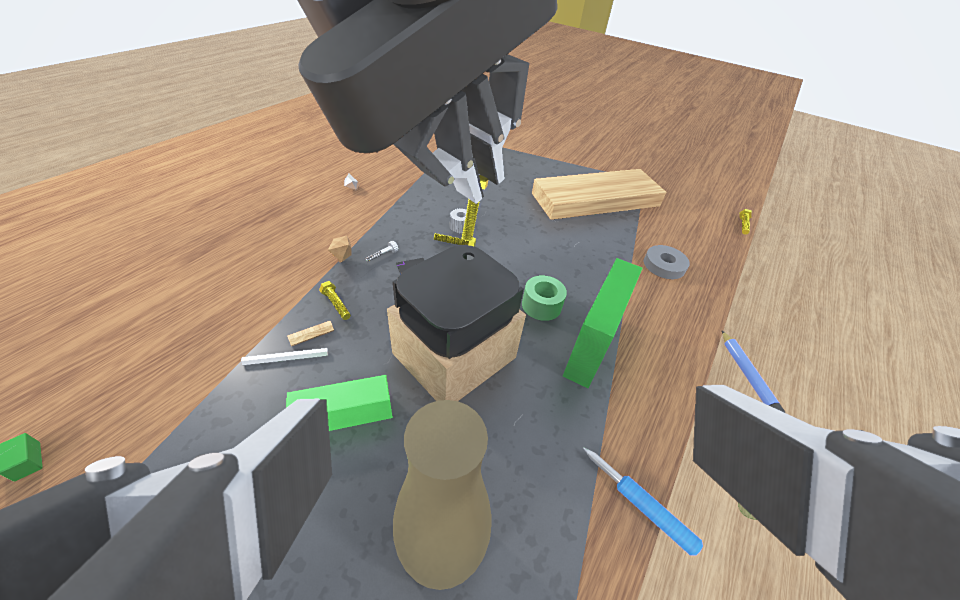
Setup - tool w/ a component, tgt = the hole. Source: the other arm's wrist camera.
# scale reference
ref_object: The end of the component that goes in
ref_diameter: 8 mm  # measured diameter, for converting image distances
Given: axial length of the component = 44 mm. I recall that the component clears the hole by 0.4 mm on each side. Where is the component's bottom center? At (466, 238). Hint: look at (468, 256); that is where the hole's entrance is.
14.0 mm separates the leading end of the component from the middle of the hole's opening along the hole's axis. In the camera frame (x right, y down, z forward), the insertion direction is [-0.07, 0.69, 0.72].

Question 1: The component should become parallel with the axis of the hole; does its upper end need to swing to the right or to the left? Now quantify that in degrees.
6° left

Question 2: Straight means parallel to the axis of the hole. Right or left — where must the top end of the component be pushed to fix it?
It must be pushed to the left.

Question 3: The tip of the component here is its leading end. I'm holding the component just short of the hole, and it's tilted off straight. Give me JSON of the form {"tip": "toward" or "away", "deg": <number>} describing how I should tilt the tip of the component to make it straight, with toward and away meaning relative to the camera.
{"tip": "away", "deg": 13}

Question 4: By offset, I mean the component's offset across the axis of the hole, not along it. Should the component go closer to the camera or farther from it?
Closer

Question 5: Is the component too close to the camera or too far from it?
Too far
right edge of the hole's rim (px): (474, 256)
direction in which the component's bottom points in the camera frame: [-0.18, 0.83, 0.53]
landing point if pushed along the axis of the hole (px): (465, 253)
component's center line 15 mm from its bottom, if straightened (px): (468, 221)
